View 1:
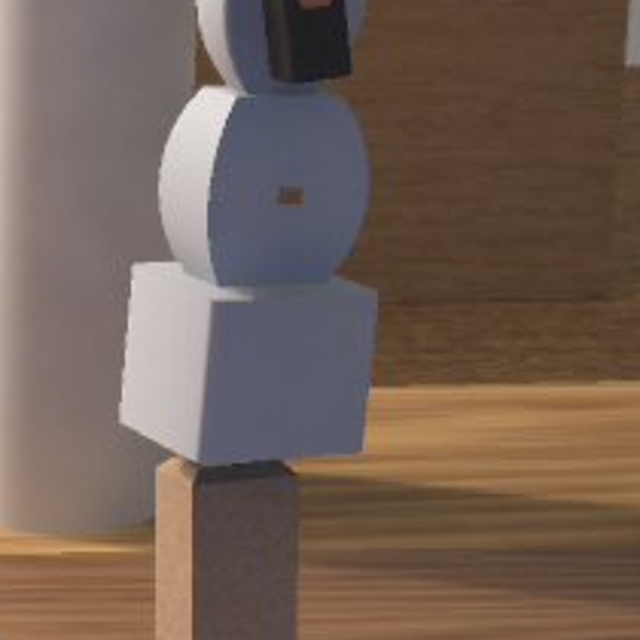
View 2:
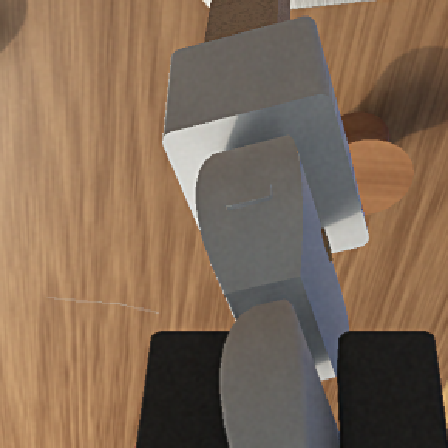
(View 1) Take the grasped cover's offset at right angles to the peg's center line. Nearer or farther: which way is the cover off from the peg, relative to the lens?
Nearer

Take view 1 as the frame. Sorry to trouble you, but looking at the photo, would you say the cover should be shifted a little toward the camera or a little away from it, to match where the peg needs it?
away

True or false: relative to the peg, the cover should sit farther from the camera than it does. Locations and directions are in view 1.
True

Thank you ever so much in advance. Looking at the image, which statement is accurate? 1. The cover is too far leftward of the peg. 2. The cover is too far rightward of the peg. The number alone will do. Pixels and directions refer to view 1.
2

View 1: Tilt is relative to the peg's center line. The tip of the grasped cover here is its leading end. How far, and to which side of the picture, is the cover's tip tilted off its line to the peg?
5° to the left

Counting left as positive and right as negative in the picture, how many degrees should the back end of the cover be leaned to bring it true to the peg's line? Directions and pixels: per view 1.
5°

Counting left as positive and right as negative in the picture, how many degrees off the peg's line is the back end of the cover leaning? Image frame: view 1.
-5°

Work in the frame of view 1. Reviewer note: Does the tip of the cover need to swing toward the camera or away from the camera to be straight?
The tip needs to swing 3° toward the camera.
